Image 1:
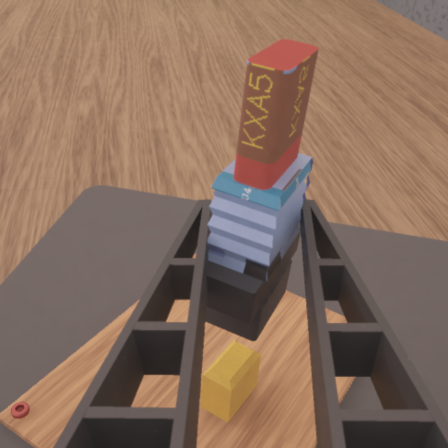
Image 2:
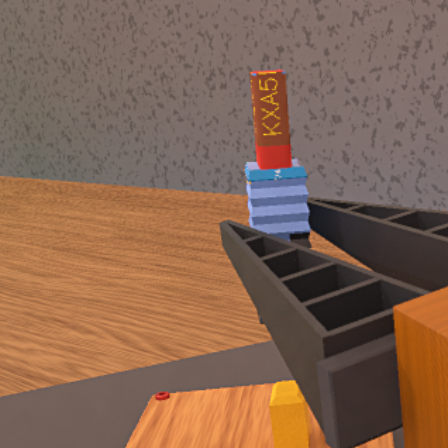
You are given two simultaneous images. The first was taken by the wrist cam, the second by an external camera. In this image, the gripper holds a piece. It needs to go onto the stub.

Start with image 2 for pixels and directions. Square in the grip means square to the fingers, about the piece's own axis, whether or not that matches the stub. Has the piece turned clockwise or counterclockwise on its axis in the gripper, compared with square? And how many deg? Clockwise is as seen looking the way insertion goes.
Clockwise, 23.2°
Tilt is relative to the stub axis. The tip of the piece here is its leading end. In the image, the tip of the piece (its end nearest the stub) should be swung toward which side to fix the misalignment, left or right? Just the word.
right
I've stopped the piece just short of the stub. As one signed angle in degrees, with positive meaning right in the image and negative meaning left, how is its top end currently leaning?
2.3°
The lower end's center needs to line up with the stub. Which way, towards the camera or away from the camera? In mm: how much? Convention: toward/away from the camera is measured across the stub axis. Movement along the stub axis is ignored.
0 mm
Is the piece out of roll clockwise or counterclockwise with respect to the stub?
Counterclockwise
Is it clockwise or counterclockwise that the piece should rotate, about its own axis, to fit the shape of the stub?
Clockwise
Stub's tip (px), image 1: [232, 360]
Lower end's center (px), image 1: [244, 304]
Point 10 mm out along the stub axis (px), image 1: [234, 339]
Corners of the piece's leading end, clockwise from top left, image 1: [236, 271], [286, 290], [255, 343], [199, 319]
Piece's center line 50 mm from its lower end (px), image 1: [267, 163]
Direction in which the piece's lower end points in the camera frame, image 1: [-0.11, 0.82, 0.57]
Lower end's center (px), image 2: [285, 311]
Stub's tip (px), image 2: [287, 388]
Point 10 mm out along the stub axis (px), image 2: [283, 360]
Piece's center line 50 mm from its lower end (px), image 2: [273, 162]
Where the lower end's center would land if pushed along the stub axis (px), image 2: [294, 387]
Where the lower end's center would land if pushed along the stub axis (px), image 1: [238, 363]
